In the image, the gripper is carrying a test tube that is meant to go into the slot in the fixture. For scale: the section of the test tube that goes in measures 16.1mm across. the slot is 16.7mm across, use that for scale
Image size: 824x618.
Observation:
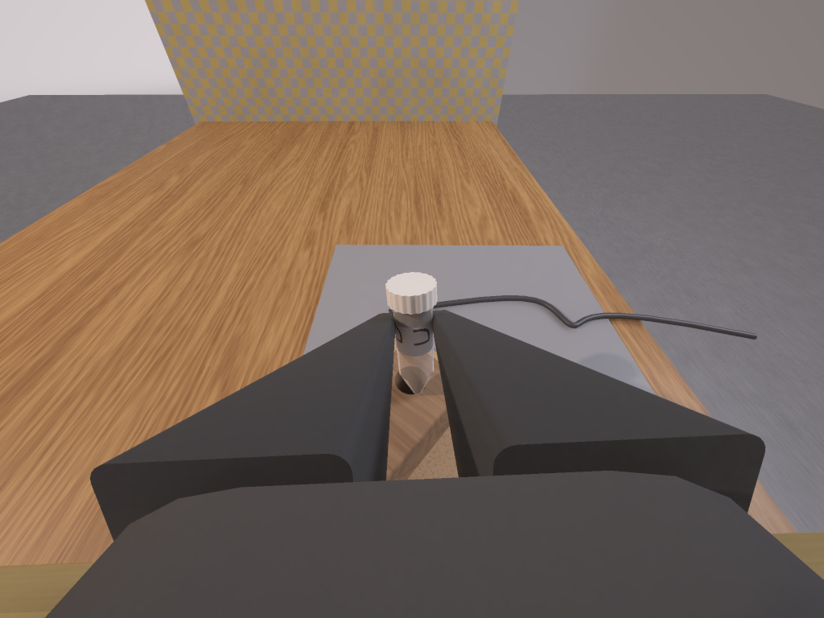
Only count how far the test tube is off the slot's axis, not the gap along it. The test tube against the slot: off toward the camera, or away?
toward the camera
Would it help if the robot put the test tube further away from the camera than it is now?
Yes
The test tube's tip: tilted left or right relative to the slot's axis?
right
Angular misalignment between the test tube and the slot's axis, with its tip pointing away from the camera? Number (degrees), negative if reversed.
-12
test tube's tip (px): [417, 391]
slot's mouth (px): [411, 379]
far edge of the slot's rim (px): [411, 366]
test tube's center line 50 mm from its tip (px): [412, 304]
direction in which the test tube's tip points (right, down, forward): [0.06, 0.85, 0.52]
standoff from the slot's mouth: 0.0015 m
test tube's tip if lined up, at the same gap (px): [411, 378]
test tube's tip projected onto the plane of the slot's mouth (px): [417, 393]
